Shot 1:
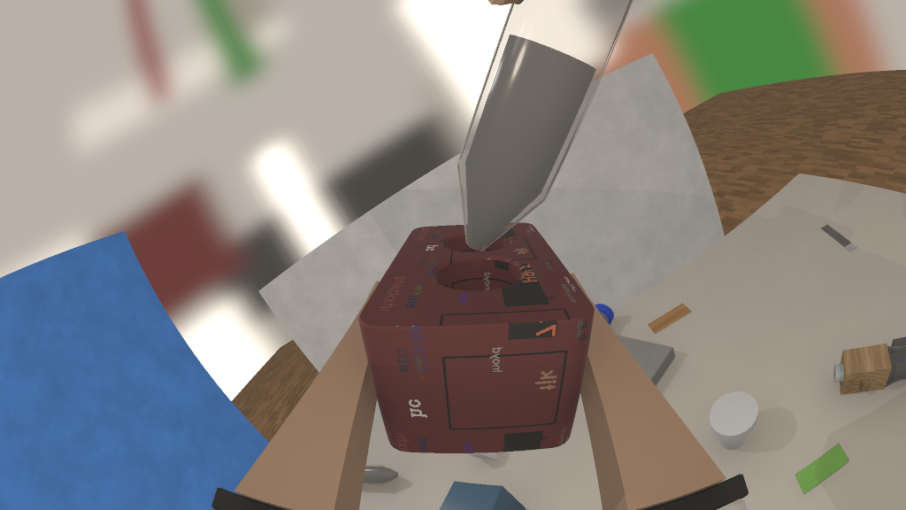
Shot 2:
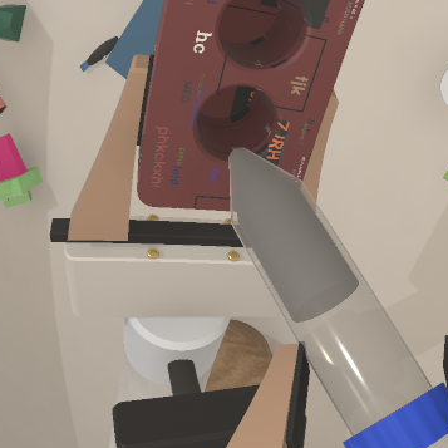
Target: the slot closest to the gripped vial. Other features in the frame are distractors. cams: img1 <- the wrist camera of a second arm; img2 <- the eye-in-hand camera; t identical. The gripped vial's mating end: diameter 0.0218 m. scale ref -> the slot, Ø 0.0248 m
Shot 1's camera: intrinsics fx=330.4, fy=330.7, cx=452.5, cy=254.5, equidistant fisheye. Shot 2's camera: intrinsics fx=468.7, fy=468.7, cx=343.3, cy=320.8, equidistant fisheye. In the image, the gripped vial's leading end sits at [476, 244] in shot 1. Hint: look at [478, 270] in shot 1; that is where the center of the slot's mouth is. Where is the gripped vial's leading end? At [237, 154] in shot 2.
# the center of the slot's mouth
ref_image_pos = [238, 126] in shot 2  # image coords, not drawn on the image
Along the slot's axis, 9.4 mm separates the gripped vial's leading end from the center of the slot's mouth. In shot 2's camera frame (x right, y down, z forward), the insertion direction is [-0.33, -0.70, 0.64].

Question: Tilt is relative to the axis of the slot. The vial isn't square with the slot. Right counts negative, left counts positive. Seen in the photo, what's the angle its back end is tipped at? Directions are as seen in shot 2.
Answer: -8°

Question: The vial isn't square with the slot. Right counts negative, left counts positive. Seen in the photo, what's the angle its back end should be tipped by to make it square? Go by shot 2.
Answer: 8°

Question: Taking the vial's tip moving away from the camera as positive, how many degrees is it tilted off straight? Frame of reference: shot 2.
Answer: -27°

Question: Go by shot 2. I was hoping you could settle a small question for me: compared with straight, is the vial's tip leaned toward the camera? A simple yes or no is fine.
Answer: Yes

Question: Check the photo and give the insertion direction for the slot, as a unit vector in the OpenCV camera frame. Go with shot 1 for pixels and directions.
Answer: [0.06, 0.95, 0.32]

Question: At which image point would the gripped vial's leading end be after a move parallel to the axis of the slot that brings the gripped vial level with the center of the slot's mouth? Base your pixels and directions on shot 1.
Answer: [477, 277]

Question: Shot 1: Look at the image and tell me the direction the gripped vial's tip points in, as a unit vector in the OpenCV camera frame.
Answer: [-0.28, 0.75, 0.60]

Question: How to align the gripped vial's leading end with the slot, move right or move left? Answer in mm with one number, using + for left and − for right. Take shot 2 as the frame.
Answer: -3.0

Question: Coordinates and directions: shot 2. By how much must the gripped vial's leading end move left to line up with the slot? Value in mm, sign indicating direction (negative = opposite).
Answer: -3.0

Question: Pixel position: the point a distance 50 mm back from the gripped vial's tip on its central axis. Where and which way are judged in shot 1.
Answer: [552, 52]

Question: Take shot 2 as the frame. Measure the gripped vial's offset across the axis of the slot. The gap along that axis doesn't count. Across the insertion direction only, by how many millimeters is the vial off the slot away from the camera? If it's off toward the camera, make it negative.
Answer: +4.1 mm

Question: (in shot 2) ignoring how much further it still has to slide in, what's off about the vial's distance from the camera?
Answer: it's too far

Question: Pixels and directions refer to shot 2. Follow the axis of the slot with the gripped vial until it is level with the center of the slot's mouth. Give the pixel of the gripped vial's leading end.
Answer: [233, 141]

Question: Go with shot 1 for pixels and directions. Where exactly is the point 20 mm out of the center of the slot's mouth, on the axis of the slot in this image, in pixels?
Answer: [475, 200]

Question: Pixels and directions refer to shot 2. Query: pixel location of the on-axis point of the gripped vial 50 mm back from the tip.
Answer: [325, 300]

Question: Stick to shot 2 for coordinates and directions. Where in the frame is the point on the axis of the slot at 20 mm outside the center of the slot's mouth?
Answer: [249, 153]
